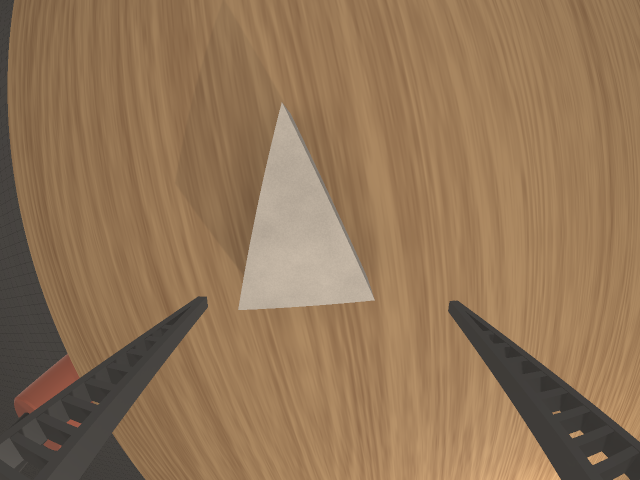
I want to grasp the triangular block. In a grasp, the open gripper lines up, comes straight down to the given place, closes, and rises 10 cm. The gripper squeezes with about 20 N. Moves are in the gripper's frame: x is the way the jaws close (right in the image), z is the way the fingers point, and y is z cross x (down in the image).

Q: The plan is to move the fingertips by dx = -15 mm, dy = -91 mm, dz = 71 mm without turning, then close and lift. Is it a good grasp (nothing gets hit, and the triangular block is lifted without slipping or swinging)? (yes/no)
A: no
